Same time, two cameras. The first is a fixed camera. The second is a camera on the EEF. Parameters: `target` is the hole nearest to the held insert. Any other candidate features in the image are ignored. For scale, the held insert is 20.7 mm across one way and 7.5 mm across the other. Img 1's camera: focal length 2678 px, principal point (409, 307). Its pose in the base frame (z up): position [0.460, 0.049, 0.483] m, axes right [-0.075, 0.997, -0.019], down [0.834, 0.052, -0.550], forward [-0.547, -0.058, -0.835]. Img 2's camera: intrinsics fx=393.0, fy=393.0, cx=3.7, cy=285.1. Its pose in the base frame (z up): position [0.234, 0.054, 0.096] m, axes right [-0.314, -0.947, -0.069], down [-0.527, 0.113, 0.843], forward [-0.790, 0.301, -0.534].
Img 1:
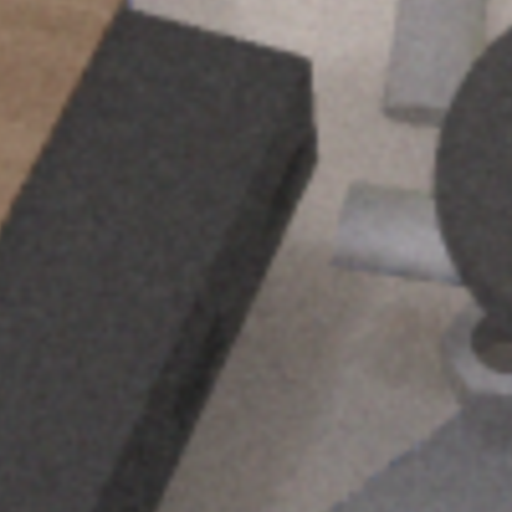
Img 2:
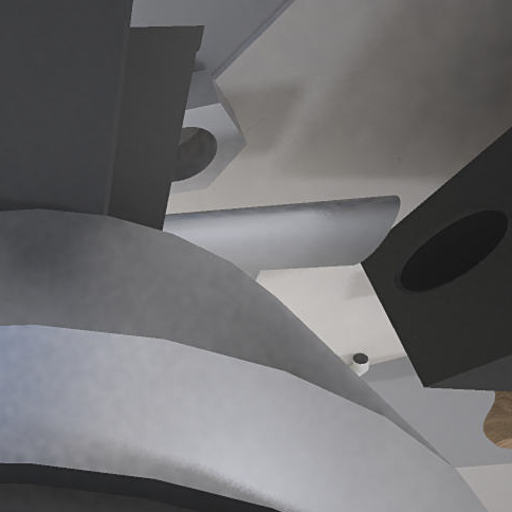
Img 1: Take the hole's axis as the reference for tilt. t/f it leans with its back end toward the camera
false
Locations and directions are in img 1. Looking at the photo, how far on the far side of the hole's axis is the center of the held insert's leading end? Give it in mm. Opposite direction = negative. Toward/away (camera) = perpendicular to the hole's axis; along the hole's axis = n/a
4.1
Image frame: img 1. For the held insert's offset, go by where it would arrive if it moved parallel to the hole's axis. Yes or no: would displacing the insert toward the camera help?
Yes
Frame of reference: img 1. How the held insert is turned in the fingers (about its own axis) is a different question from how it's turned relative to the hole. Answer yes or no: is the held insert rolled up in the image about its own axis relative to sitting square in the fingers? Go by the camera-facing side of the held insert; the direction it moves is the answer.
yes
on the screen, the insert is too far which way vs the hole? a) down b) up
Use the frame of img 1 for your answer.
a
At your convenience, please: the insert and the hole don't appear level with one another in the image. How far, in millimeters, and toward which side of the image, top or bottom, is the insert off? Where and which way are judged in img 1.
Toward the bottom, 3.0 mm
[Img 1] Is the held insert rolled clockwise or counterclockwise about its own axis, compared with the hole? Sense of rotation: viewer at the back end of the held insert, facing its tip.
counterclockwise
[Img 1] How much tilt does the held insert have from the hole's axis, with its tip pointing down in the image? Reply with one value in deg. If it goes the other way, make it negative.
7
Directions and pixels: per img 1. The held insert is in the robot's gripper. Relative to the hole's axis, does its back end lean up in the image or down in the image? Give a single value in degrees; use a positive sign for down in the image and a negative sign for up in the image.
-7
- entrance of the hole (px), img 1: (284, 191)
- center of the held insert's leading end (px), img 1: (341, 223)
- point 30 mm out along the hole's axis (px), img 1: (423, 230)
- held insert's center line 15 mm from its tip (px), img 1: (413, 234)
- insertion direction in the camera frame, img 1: [-0.94, -0.27, 0.20]
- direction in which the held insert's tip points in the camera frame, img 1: [-0.98, -0.15, 0.12]
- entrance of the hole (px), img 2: (443, 254)
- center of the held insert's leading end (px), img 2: (370, 233)
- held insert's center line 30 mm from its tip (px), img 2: (220, 243)
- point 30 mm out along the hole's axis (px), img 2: (291, 250)
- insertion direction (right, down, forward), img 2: [1.00, 0.03, -0.08]
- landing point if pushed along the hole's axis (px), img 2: (432, 234)
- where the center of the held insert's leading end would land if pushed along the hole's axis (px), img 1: (285, 207)
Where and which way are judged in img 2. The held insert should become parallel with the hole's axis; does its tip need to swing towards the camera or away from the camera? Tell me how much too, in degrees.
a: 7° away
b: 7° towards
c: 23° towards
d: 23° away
a
